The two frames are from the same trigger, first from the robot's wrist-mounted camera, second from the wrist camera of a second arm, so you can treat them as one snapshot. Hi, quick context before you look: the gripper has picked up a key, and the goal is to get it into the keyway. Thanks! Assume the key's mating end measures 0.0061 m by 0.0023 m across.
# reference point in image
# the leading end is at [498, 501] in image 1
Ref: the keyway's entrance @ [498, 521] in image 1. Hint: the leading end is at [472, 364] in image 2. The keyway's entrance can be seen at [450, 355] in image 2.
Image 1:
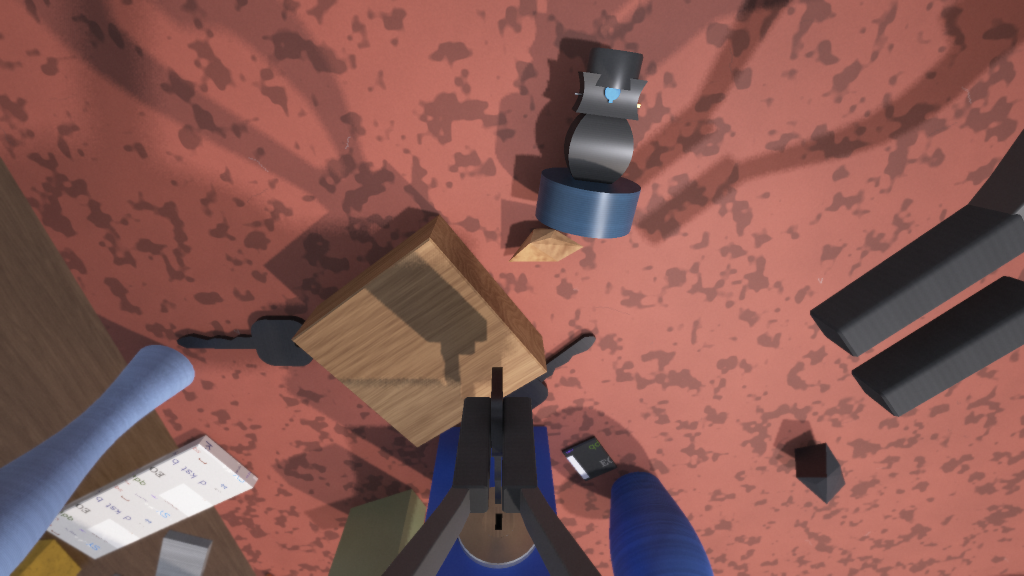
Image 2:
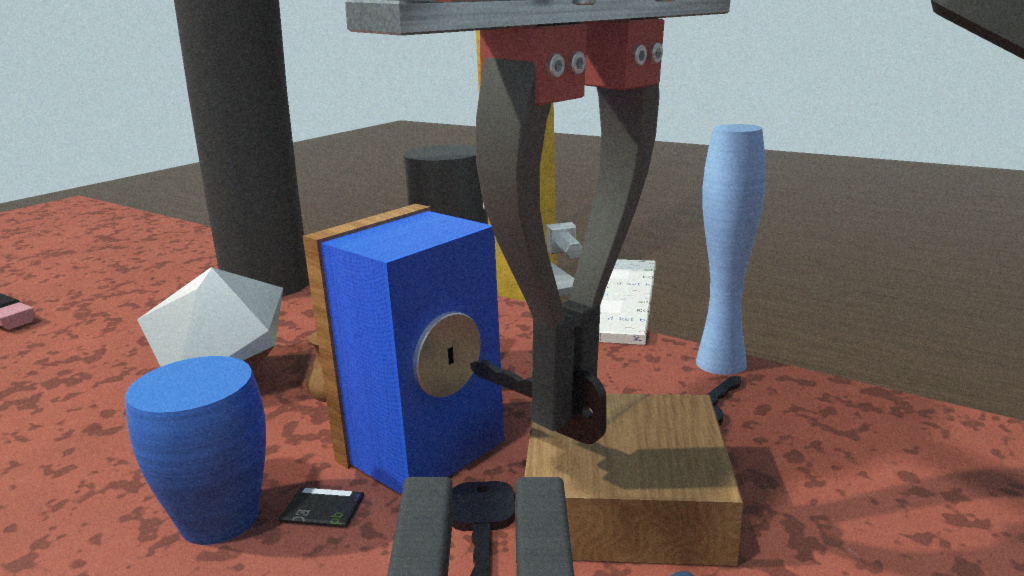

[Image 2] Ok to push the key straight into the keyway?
Yes. It's lined up and straight, so push it straight in.
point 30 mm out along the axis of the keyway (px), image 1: [498, 463]
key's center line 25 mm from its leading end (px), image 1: [497, 451]
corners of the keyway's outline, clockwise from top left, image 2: [447, 348], [452, 346], [453, 362], [448, 365]
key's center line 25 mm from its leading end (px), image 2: [528, 385]
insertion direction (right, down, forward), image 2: [-0.74, -0.22, 0.64]
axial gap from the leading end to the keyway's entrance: 10.7 mm
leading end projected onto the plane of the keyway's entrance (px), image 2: [450, 355]
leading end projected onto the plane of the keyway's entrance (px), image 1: [498, 521]
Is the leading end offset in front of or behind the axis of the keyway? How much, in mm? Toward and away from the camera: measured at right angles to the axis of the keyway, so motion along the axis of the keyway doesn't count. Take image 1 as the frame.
0.1 mm behind
